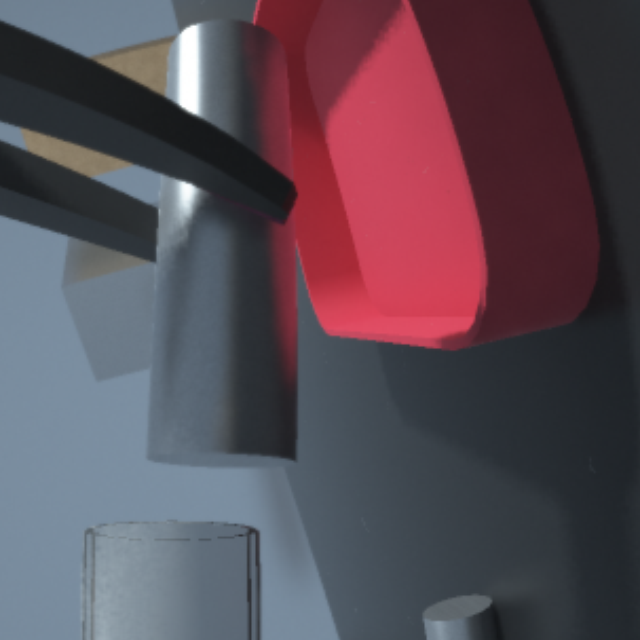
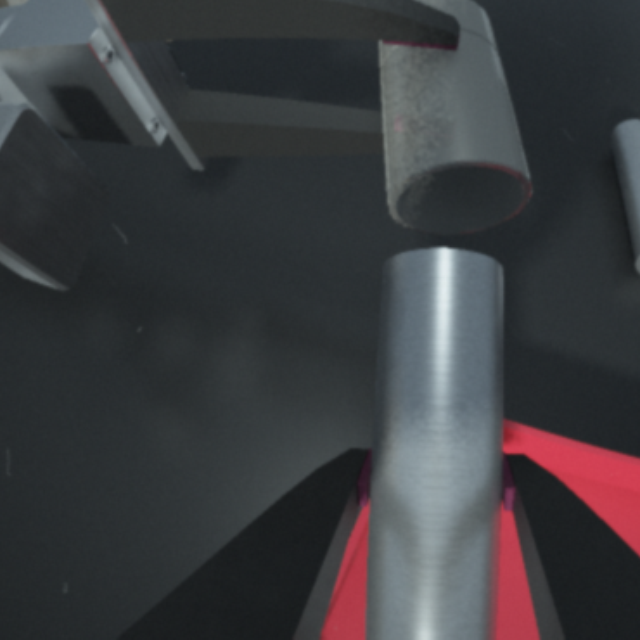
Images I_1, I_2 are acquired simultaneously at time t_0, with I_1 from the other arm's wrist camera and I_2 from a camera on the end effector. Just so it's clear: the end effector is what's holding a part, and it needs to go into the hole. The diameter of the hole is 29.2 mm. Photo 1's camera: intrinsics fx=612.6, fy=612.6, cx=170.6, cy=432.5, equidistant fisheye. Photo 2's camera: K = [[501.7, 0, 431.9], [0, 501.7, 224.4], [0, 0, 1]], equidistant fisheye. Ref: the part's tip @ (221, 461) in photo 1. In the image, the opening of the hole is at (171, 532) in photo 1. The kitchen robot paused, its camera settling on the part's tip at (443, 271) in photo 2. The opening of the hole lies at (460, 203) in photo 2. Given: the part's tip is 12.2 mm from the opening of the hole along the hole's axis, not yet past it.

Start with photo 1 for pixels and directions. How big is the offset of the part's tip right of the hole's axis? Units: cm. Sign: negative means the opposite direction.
0.9

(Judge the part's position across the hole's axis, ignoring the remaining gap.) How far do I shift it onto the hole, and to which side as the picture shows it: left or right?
9 mm to the left

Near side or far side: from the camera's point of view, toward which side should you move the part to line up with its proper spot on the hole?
Far side

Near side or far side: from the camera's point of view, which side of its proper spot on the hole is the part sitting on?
Near side

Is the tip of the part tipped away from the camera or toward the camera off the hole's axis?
away

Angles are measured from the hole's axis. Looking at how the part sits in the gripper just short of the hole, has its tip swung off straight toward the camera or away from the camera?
Its tip has swung 8° away from the camera.
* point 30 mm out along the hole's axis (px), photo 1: (171, 379)
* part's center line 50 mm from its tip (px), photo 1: (226, 213)
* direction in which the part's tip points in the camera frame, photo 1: [-0.04, 0.99, -0.14]
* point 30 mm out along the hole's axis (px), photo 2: (479, 332)
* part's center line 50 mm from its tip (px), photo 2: (435, 494)
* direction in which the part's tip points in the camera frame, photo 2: [0.03, -0.91, 0.42]
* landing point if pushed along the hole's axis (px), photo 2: (437, 224)
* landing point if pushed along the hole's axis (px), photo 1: (222, 528)

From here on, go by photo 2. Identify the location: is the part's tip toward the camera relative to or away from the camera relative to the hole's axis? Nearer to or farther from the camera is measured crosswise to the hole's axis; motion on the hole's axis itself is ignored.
away
